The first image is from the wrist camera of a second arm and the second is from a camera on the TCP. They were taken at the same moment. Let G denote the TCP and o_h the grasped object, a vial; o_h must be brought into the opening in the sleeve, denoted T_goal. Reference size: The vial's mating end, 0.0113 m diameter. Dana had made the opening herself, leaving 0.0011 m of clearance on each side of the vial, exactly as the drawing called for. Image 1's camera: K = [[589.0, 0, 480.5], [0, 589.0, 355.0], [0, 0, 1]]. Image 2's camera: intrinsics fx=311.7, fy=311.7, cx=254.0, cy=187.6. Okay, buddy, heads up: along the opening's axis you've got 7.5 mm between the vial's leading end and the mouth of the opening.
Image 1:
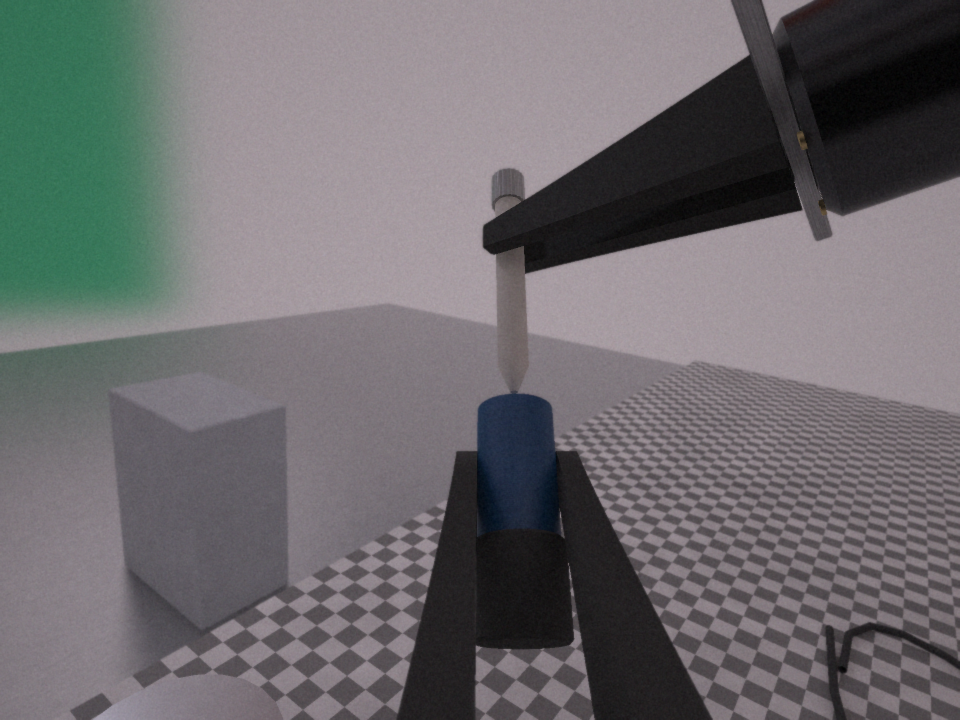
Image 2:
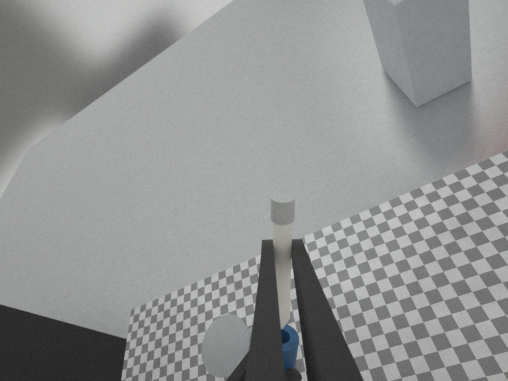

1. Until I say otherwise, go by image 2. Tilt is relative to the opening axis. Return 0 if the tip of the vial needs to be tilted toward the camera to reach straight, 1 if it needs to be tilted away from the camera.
0

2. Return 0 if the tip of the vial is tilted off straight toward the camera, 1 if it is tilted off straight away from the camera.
1

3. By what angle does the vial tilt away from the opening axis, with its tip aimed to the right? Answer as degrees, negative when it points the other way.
+5

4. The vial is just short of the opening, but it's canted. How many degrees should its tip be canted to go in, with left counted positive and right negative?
+5°
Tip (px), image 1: (514, 392)
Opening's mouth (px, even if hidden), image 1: (514, 411)
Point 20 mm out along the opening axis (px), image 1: (513, 361)
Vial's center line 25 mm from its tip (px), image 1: (512, 329)
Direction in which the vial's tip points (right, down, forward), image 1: [0.00, 0.90, -0.43]
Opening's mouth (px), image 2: (280, 336)
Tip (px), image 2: (281, 327)
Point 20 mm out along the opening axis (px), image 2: (283, 312)
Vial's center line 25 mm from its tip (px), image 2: (281, 298)
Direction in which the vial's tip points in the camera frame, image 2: [0.02, 0.93, 0.37]
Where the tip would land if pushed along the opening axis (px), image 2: (280, 336)
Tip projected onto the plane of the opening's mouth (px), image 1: (514, 411)

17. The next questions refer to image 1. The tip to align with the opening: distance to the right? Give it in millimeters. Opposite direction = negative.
0
